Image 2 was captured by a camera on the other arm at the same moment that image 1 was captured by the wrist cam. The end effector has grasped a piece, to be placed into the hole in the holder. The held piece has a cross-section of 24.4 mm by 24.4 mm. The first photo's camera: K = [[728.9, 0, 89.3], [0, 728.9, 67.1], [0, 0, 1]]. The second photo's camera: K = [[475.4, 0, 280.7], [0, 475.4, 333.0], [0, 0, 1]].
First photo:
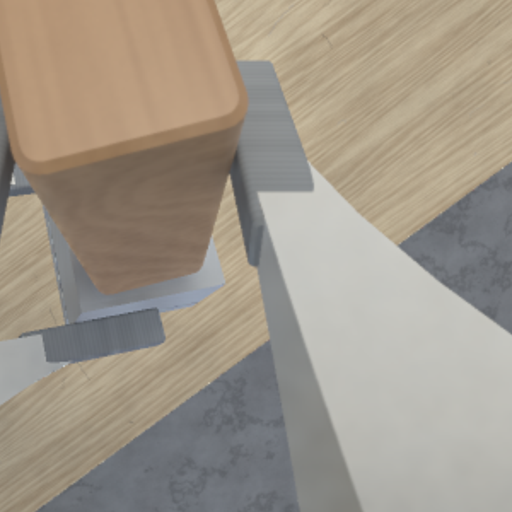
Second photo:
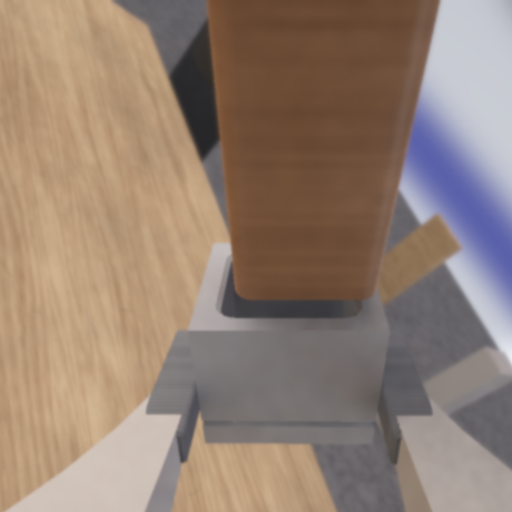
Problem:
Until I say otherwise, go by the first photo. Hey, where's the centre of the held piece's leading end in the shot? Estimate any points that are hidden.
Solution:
(138, 229)
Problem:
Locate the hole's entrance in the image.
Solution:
(137, 224)
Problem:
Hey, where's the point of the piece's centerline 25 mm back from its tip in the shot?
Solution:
(134, 202)
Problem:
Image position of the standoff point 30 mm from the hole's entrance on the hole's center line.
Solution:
(168, 181)
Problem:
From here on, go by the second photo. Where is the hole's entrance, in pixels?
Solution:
(288, 280)
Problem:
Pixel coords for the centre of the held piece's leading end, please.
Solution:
(303, 256)
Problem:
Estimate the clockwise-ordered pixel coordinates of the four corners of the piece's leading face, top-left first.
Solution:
(246, 219), (357, 219), (370, 299), (240, 299)
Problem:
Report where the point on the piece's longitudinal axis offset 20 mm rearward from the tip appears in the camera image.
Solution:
(308, 157)
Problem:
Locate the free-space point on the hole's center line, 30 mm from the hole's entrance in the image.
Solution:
(289, 115)
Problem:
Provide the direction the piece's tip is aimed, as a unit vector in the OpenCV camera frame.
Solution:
[0.00, 0.64, 0.77]
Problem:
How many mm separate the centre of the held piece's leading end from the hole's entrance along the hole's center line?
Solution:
6 mm
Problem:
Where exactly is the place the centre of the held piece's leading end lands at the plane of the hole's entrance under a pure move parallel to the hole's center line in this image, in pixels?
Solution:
(302, 284)
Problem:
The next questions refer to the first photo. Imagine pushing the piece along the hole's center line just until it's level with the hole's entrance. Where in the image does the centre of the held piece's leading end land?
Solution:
(133, 237)
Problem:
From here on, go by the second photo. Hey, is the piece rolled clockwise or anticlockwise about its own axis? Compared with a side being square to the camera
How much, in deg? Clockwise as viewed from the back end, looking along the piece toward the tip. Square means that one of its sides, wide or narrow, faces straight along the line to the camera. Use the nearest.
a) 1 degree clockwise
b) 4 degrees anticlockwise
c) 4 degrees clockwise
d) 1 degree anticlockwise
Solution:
b
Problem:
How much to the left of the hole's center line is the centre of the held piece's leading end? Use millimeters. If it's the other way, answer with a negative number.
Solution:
-3
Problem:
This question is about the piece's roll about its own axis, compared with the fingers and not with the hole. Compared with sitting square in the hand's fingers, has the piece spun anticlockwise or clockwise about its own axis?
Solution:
anticlockwise
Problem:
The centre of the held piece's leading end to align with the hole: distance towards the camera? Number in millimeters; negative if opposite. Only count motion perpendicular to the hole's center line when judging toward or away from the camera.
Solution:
-2
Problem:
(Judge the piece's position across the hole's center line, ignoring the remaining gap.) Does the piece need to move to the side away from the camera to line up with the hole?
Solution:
Yes
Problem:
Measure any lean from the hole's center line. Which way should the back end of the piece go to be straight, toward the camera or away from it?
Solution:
Away from the camera, by 14°.
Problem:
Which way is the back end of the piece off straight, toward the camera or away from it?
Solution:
Toward the camera, by 14°.
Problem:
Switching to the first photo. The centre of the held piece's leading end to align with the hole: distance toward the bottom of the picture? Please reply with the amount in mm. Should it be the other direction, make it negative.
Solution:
-3
